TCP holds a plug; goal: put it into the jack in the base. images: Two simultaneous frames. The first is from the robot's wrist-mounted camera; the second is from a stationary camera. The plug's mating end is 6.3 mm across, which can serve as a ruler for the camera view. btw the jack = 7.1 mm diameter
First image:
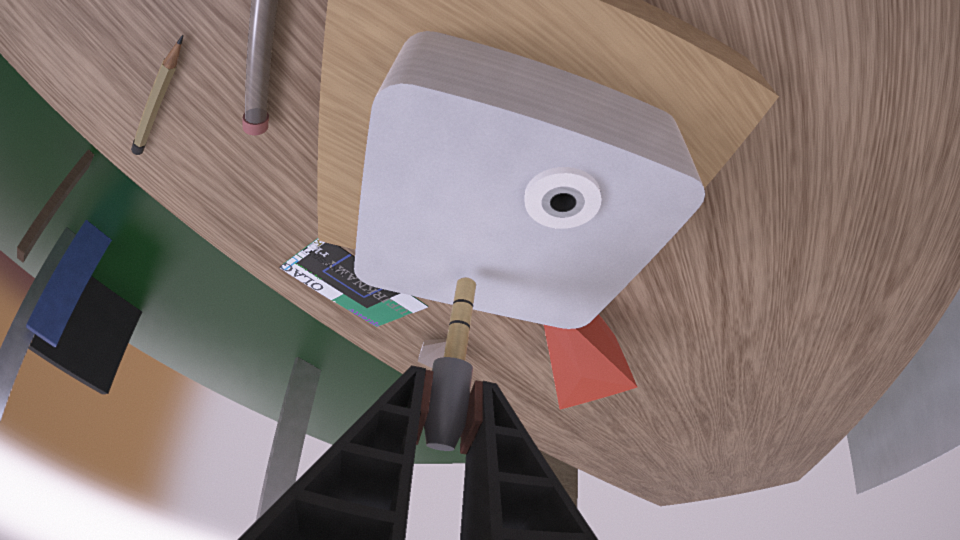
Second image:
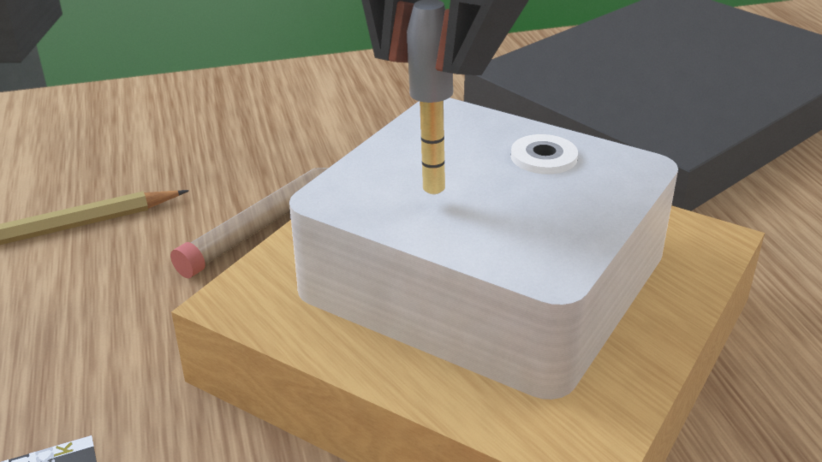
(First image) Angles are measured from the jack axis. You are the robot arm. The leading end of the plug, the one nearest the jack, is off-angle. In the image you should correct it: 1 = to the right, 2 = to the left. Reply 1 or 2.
2
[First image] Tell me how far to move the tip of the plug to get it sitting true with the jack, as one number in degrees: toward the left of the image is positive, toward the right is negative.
2°
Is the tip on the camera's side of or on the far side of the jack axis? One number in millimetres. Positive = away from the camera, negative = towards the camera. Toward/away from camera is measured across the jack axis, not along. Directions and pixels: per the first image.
34.4
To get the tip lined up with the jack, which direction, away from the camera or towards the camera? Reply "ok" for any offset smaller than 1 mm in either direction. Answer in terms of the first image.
Towards
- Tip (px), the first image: (466, 281)
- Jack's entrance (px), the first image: (563, 202)
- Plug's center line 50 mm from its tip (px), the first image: (442, 432)
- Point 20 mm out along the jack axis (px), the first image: (567, 262)
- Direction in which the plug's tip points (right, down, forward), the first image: [0.11, -0.79, 0.60]
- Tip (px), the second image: (434, 190)
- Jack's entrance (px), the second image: (544, 150)
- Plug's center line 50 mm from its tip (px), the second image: (429, 20)
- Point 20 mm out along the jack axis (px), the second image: (549, 91)
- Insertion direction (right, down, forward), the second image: [0.01, 0.82, 0.57]
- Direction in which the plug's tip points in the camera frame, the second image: [0.04, 0.83, 0.55]
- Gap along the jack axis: 2.5 mm
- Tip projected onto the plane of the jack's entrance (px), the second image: (434, 197)
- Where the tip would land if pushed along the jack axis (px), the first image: (467, 275)
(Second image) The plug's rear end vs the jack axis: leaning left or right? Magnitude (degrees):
Left, 2°
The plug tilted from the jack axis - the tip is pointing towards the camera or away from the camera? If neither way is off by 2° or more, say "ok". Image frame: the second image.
ok
